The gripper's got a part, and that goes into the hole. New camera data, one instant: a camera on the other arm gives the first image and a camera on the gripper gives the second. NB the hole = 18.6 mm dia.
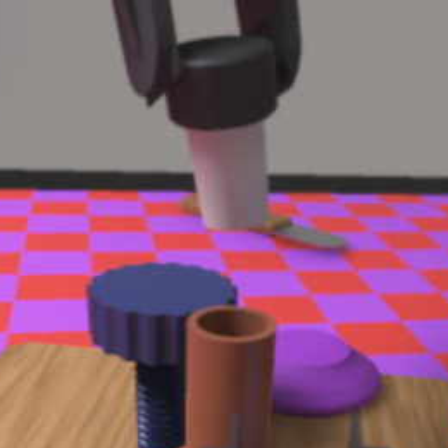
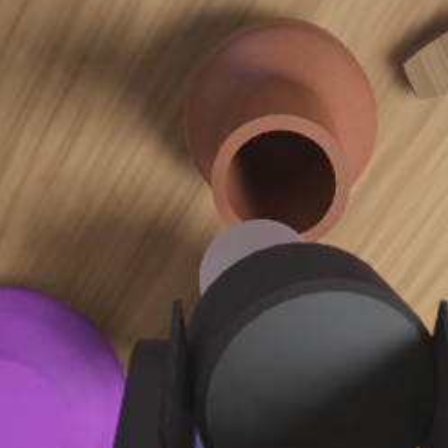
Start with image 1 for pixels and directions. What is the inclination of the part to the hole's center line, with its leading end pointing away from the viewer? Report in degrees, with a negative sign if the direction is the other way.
7
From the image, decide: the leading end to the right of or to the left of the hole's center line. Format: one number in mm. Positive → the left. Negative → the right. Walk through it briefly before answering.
Leading end at [236, 217], hole at [232, 322]
Gap along the axis ≈ 25.6 mm
Pushed straight in, it lands at [232, 311]
Its miss has a component of 0.5 px to the left
Scale that way ≈ 3.78 px/mm
Offset = 0.5 / 3.78 = 0.1 mm
Answer: 0.1
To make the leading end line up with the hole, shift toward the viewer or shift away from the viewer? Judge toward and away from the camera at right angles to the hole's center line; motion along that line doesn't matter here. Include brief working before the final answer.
Image 1: leading end at [236, 217], hole at [232, 322]
Image 2: leading end at [258, 276], hole at [280, 185]
Let g be the gap along the axis, d the offset away from image 1's camera, and s the offset to the right in image 1
s ≈ -0.1 mm
In image 1 it looks 26.4 mm out along the axis: 0.92 g + 0.39 d = 26.4
In image 2 it looks 13.0 mm out along the axis: 0.26 g + 0.86 d - 0.43 s = 13.0
Solving: g = 25.6 mm, d = 7.3 mm
Answer: Toward
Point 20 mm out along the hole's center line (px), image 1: [235, 247]
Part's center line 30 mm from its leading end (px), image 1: [221, 91]
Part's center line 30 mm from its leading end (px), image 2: [303, 363]
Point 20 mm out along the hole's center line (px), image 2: [280, 220]
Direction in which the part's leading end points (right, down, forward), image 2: [-0.20, -0.34, 0.92]
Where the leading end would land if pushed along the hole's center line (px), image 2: [262, 222]
